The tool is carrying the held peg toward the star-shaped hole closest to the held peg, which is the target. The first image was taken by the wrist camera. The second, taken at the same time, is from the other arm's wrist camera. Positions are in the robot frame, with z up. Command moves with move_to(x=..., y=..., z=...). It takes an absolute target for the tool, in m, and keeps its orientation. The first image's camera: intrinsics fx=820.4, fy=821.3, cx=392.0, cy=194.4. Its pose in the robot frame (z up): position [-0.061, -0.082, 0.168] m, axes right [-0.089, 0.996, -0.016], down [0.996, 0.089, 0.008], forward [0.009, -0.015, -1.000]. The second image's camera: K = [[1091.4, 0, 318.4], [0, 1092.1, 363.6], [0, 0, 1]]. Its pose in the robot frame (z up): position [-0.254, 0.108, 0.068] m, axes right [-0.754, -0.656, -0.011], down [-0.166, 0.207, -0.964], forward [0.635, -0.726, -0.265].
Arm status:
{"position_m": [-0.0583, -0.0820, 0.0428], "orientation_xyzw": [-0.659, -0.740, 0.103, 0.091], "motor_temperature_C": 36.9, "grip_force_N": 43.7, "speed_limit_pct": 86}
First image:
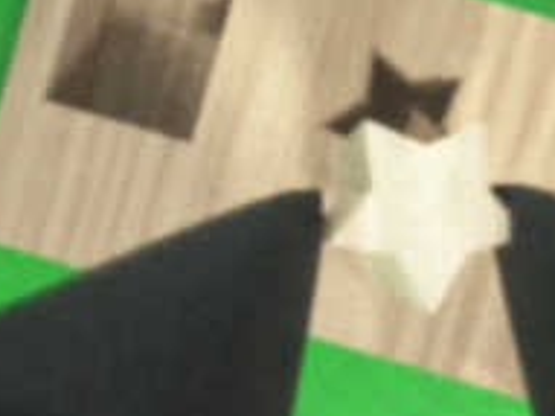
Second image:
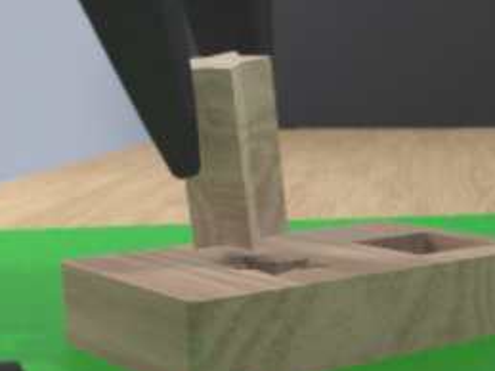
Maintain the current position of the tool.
move_to(x=-0.0583, y=-0.0820, z=0.0428)
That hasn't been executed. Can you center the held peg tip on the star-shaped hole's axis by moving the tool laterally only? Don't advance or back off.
move_to(x=-0.0740, y=-0.0792, z=0.0428)
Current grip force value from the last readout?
43.7 N
